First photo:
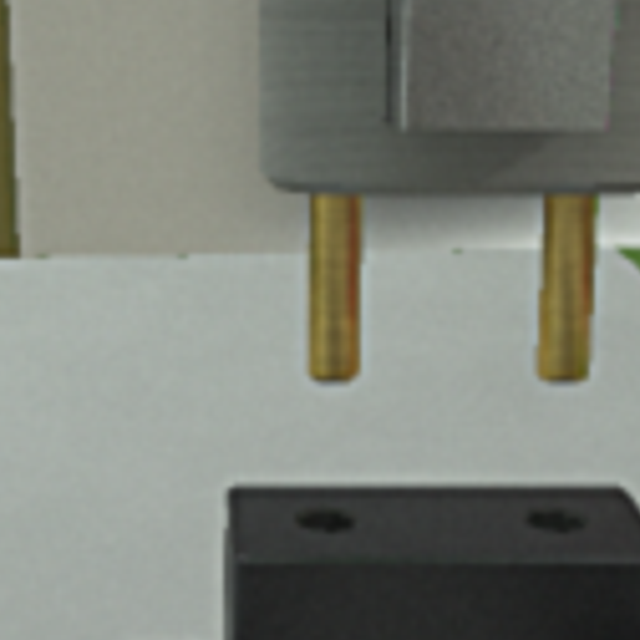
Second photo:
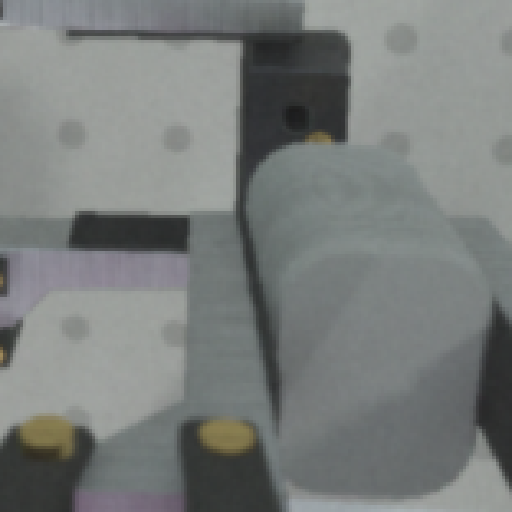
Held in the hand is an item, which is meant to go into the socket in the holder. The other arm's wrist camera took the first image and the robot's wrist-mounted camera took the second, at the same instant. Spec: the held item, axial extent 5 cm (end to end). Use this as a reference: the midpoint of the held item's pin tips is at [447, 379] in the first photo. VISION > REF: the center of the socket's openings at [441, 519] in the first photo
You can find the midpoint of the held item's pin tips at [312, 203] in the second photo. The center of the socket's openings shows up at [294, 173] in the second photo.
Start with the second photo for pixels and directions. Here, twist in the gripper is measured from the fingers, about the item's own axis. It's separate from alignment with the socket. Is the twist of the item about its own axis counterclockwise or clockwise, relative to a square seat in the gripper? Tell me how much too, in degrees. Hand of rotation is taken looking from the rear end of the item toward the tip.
Clockwise, 2°
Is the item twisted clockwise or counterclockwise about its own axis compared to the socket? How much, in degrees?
Clockwise, 2°
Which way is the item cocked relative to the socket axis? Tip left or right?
Left
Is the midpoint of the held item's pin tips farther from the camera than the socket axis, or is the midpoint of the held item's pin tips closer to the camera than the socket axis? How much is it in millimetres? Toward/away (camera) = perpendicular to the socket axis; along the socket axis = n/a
Farther, 0.6 mm
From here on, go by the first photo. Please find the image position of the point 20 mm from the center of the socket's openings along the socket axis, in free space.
[454, 287]
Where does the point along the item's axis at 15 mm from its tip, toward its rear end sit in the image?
[453, 199]
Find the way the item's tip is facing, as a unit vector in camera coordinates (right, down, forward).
[0.00, 0.98, 0.20]
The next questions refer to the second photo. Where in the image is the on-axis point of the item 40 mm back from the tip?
[360, 334]
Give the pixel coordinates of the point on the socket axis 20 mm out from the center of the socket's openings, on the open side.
[298, 223]
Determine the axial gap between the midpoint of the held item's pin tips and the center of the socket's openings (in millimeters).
11.5 mm
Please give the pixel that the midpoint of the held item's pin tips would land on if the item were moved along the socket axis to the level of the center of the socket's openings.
[309, 176]
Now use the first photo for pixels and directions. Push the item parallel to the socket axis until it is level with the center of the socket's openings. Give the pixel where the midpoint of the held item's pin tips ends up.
[439, 508]
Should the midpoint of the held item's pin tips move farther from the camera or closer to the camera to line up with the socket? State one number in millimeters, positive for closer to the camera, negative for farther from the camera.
2.5
